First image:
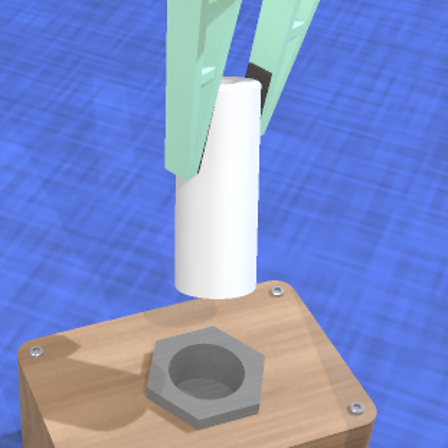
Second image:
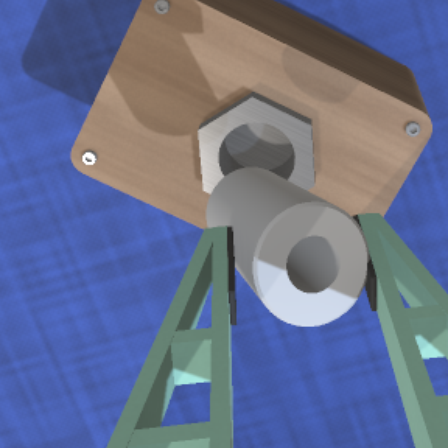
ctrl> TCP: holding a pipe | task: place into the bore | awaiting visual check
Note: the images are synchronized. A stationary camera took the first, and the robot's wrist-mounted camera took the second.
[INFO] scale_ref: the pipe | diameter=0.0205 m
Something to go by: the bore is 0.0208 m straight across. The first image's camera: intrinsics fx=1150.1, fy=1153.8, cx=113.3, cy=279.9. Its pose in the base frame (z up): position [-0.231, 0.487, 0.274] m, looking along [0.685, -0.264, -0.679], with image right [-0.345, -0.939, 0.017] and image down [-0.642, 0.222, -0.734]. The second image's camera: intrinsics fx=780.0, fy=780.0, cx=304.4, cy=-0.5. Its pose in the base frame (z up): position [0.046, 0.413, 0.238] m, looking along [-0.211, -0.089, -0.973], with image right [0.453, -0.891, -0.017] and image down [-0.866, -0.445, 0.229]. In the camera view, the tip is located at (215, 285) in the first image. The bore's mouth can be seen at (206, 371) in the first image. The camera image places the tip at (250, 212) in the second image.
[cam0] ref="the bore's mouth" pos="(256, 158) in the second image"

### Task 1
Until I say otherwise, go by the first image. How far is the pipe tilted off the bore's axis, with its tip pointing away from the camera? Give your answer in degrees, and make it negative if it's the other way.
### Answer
-24
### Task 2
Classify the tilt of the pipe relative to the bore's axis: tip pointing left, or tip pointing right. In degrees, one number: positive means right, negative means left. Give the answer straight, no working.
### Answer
+5
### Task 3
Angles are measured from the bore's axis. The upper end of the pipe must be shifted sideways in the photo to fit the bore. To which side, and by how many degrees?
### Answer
Right, 5°
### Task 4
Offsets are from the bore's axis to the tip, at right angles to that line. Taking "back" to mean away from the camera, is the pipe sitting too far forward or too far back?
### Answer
too far back
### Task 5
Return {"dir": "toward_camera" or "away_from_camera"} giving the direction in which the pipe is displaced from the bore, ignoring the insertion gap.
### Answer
{"dir": "away_from_camera"}
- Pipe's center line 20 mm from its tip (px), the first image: (216, 209)
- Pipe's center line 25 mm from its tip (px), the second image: (275, 233)
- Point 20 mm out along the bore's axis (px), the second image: (250, 193)
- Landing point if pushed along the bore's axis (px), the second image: (259, 156)
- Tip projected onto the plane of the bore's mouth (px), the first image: (206, 368)
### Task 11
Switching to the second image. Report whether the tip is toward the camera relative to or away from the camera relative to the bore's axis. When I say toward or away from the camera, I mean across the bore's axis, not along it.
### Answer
Toward
